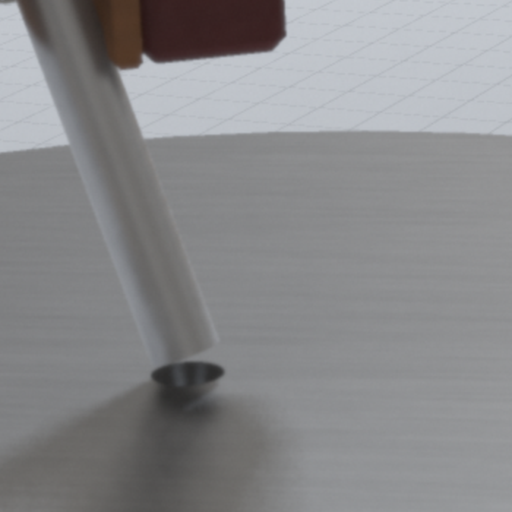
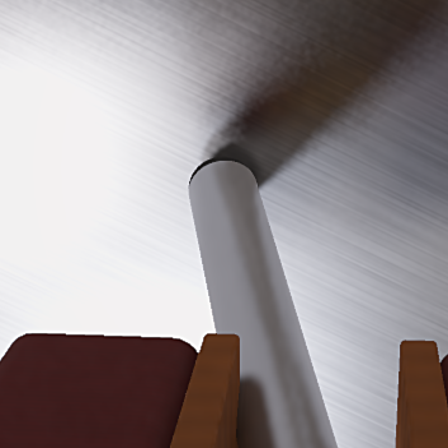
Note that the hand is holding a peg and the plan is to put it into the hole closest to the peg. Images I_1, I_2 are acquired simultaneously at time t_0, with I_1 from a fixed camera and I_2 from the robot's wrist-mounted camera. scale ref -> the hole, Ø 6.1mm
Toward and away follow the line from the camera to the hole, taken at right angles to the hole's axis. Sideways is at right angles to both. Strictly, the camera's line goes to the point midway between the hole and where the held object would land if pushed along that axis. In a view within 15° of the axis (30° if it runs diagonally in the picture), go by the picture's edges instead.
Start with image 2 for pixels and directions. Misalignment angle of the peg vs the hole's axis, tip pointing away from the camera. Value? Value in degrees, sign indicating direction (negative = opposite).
-8.0
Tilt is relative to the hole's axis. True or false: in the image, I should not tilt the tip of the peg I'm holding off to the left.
True
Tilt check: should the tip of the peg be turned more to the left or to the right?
right
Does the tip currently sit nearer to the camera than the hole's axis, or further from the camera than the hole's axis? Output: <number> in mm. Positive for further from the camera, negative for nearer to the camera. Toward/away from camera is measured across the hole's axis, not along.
-0.8
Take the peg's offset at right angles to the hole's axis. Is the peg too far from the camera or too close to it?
Too close to the camera, by 0.8 mm.
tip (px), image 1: (185, 353)
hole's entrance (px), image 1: (187, 373)
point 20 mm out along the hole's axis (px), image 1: (173, 139)
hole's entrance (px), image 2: (223, 190)
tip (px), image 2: (222, 190)
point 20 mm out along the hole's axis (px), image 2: (187, 286)
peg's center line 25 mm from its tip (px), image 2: (275, 398)
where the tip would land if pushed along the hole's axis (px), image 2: (225, 182)
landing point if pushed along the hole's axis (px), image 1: (187, 376)
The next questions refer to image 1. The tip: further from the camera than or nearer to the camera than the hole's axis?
nearer
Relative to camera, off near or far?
Near
